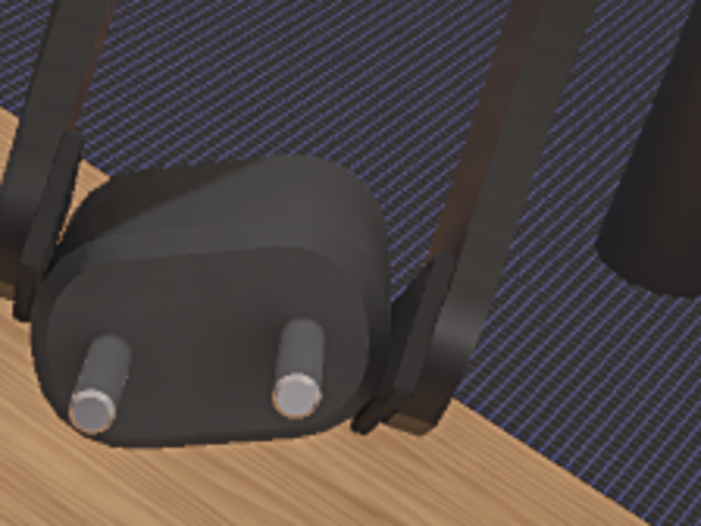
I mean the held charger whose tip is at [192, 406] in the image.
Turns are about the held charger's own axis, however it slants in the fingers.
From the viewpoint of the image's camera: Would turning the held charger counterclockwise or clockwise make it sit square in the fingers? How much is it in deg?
24 deg clockwise
